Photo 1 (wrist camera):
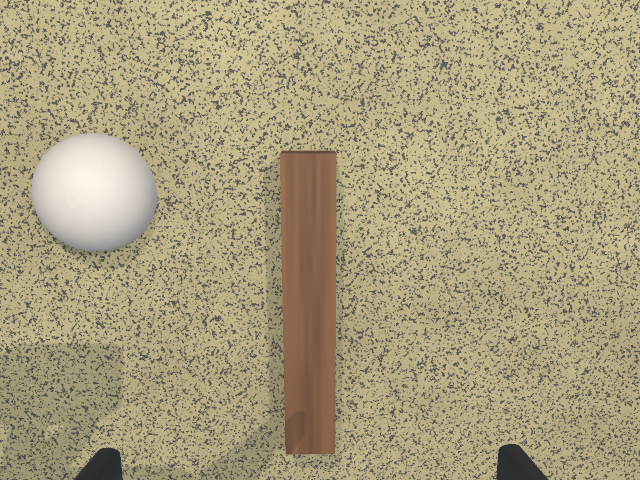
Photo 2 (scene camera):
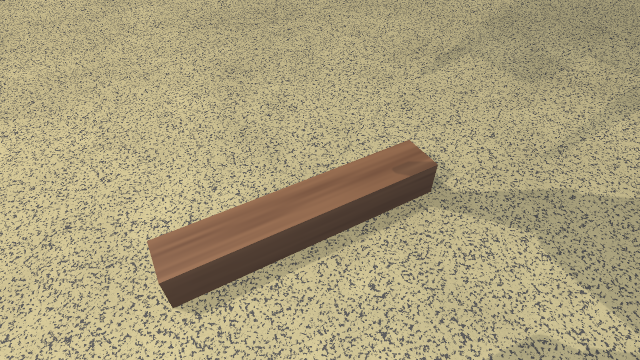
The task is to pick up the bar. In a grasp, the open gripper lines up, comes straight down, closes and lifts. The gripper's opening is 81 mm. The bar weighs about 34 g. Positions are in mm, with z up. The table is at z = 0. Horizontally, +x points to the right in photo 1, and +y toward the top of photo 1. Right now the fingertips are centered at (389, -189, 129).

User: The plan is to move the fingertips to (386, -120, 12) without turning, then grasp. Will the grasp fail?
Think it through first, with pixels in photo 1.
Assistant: Open fingertips: (200, 125) and (403, 126)
Their height above the table: 12 mm
Way in: clear.
Between the pads: nothing. They close 5 mm to the side of it.
Answer: Yes.

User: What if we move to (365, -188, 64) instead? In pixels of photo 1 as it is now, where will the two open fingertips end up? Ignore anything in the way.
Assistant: (116, 338) and (360, 337)

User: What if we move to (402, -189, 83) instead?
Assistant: (218, 367) and (488, 366)
